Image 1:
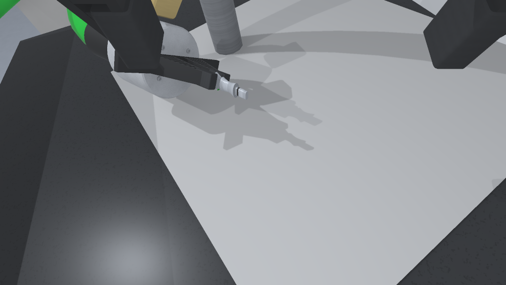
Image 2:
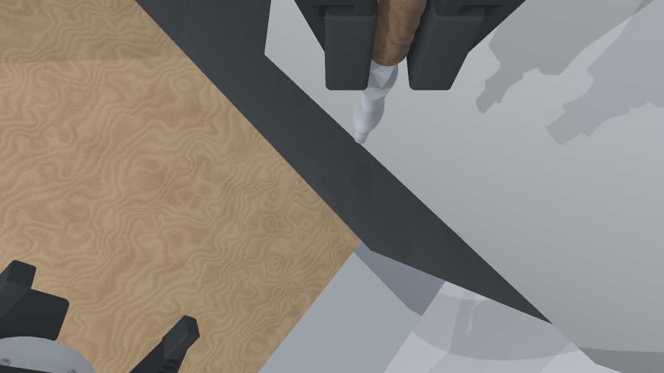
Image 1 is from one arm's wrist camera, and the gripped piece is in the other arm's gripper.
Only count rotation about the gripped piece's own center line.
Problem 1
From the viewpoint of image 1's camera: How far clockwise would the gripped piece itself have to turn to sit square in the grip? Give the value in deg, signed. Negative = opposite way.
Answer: +22
